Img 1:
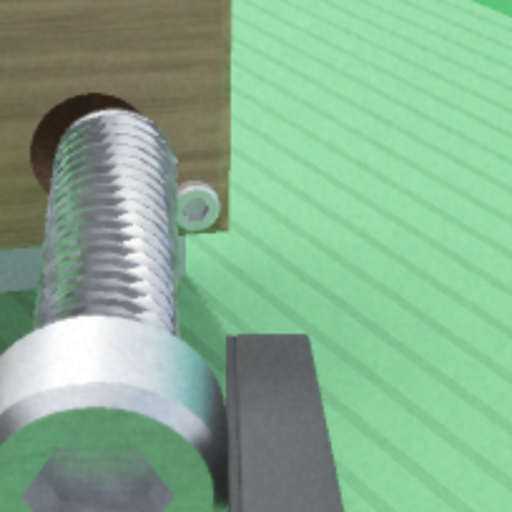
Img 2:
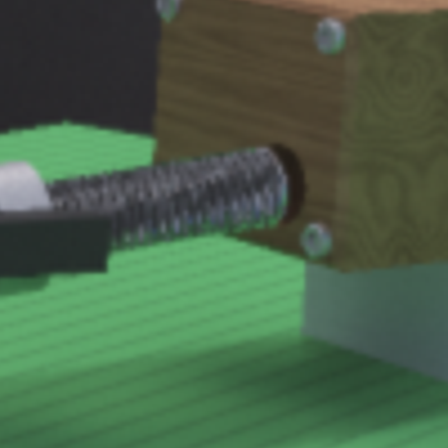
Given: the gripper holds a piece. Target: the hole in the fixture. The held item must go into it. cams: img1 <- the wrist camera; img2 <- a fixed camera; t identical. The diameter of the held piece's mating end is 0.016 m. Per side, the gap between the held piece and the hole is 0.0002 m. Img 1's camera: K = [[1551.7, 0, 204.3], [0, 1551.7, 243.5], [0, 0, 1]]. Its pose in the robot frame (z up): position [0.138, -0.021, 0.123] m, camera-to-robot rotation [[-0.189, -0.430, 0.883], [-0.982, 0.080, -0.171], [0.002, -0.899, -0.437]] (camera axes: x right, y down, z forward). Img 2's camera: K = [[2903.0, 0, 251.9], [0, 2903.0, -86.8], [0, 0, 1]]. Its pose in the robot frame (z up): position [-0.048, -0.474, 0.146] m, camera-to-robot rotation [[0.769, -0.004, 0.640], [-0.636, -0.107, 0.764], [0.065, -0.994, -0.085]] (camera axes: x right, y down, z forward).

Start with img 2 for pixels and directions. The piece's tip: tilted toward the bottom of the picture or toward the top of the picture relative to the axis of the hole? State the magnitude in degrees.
4 degrees up
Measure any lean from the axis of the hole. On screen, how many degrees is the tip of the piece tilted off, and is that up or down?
4°, up
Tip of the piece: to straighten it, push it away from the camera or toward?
Away
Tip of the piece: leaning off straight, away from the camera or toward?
Toward
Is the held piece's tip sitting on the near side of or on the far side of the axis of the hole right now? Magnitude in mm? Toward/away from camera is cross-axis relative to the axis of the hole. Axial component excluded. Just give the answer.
2.4 mm to the near side
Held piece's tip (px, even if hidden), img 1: (115, 160)
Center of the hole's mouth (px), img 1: (92, 151)
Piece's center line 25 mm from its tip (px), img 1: (109, 267)
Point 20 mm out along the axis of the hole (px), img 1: (113, 215)
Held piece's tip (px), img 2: (268, 185)
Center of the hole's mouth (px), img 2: (279, 184)
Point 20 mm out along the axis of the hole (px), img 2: (200, 191)
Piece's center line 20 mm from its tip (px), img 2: (178, 200)
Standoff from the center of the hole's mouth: 4.9 mm
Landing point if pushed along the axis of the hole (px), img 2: (287, 184)
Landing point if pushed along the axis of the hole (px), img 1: (110, 146)
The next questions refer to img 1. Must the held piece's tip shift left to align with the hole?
Yes
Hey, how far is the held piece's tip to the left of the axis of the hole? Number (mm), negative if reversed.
-2.4
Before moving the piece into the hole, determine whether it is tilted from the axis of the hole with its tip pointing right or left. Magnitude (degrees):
11 degrees right
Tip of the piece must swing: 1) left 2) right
1
